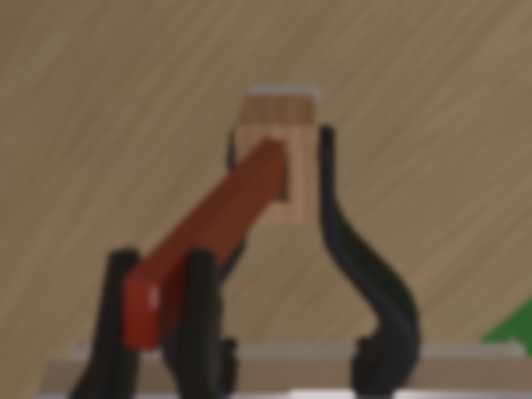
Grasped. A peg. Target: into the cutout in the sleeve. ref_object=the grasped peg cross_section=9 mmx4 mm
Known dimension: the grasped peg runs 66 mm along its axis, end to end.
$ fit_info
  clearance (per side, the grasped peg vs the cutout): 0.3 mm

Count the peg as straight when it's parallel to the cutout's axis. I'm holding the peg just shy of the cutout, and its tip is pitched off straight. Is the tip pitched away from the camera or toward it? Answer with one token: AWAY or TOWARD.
AWAY
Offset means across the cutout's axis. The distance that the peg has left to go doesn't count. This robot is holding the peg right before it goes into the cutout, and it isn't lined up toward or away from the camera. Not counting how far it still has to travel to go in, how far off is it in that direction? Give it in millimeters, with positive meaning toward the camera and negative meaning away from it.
+4 mm
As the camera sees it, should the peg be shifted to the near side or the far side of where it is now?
the far side
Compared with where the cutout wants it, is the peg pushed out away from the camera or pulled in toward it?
Pulled in
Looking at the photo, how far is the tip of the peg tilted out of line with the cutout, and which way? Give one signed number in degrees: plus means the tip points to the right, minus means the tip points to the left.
11°
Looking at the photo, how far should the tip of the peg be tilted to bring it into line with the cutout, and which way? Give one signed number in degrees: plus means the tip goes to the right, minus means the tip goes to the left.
-11°
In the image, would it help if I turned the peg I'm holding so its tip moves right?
No
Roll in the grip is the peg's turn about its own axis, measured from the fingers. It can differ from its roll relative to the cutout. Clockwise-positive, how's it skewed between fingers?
+8°
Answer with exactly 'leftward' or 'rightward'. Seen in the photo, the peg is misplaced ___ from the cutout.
leftward
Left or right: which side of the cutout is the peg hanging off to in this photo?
left
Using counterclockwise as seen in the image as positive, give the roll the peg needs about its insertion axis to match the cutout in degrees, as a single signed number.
7
